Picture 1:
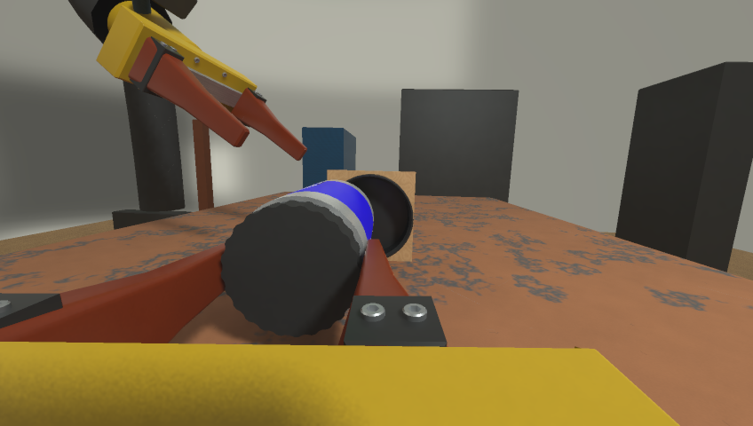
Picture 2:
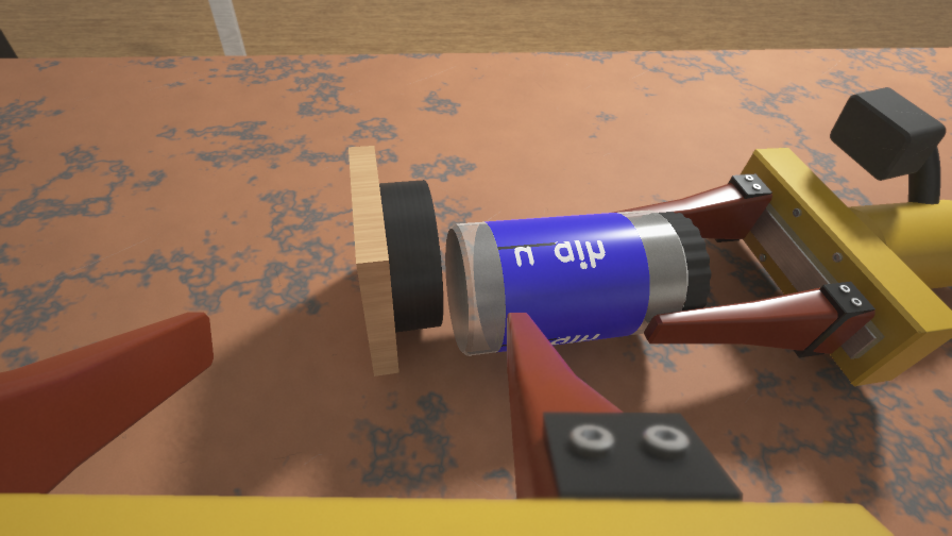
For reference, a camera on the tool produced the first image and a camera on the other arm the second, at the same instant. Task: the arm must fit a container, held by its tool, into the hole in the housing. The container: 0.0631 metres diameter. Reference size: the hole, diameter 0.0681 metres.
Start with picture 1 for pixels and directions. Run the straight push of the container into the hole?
Not yet. Move the container 27.3 mm right and 2.3 mm down in the image. Then guide it straight in.
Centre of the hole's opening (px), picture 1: (369, 219)
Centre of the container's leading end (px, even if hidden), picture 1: (335, 217)
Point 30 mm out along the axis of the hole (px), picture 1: (367, 226)
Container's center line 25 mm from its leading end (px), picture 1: (329, 224)
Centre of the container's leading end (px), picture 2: (455, 290)
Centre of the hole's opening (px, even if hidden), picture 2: (431, 253)
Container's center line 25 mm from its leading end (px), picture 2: (506, 285)
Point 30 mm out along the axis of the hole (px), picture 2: (488, 247)
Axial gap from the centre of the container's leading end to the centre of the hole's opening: 7.5 mm
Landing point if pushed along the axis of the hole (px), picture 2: (440, 291)
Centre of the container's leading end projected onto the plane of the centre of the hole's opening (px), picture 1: (337, 216)
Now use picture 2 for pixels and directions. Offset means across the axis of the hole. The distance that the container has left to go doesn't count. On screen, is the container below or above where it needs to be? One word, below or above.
below
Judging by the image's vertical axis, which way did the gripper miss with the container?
Down
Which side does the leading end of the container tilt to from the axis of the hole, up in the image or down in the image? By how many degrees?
1 degree up
